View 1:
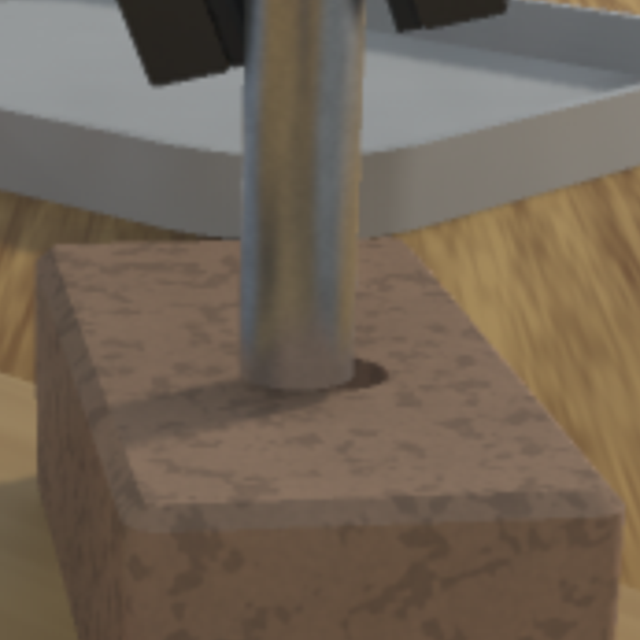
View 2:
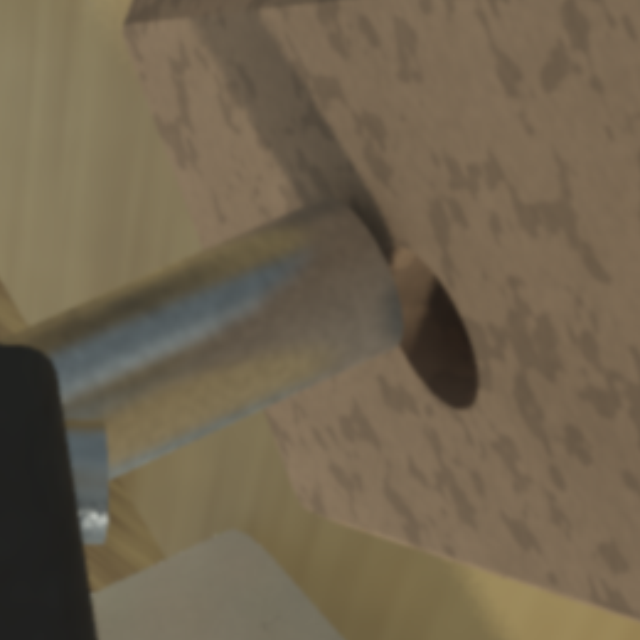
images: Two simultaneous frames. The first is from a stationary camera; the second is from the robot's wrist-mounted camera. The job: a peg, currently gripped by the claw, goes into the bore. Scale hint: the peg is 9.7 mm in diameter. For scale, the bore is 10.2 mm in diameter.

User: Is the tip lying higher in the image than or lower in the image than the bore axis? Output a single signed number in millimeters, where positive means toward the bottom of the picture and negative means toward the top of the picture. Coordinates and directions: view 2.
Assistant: -4.5
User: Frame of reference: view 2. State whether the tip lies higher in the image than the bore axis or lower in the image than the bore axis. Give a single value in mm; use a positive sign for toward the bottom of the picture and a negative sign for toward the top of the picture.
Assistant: -4.5
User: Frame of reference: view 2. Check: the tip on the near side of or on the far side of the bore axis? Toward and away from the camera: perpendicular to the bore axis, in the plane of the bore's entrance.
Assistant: far side
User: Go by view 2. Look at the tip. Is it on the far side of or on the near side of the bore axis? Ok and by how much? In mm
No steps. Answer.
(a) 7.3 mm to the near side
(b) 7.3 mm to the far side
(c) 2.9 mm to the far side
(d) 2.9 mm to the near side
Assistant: c
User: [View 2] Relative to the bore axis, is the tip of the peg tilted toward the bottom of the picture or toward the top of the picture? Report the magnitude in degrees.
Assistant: 0°
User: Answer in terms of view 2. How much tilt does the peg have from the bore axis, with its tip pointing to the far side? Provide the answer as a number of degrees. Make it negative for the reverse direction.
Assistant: 0
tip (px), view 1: (295, 372)
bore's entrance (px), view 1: (329, 373)
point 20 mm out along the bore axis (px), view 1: (337, 143)
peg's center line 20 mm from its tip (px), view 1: (301, 138)
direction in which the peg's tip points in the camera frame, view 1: [-0.02, 0.93, 0.36]
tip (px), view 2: (356, 273)
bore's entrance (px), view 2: (427, 327)
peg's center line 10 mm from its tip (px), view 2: (208, 340)
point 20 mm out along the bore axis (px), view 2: (121, 468)
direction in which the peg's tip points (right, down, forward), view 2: [0.90, -0.37, 0.25]
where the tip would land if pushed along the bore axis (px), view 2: (376, 264)
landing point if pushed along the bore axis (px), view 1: (294, 387)
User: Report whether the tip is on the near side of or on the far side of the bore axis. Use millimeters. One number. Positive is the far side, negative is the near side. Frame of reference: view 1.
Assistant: -4.5
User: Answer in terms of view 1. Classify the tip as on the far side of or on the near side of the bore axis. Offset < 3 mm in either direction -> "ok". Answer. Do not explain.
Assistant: near side
